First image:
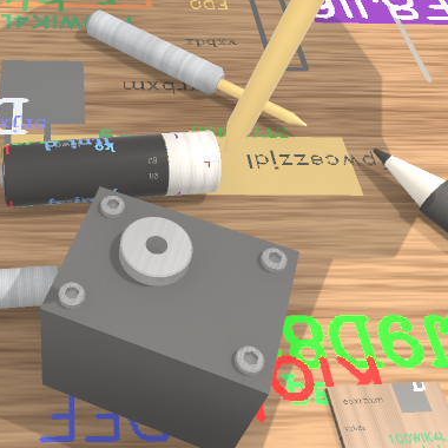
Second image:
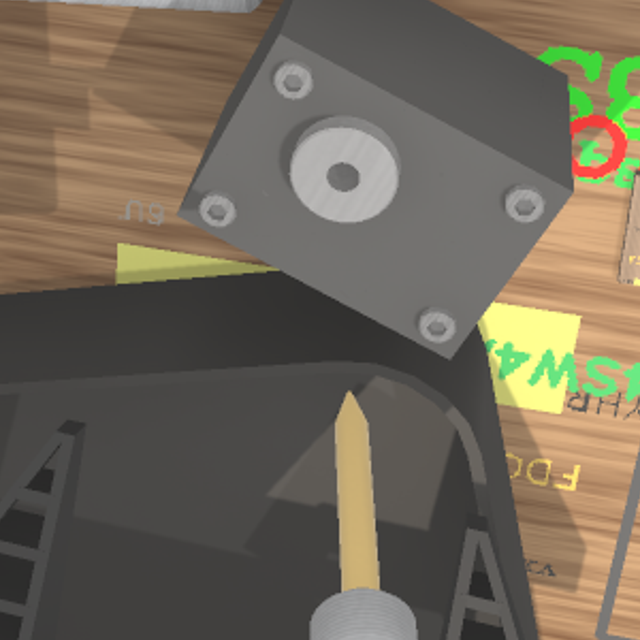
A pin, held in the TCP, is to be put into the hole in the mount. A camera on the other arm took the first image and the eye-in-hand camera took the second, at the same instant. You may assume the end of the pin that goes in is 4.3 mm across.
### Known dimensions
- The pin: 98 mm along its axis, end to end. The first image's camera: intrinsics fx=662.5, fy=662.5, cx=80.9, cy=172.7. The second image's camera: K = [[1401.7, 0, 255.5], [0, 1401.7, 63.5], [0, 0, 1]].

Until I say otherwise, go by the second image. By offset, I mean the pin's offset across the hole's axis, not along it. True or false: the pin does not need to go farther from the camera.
True
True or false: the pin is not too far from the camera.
False
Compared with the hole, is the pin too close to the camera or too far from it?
Too far
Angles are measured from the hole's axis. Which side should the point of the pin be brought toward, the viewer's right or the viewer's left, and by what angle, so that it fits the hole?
The viewer's right, 9°
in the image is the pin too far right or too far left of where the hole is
too far right
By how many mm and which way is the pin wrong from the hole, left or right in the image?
7.4 mm right
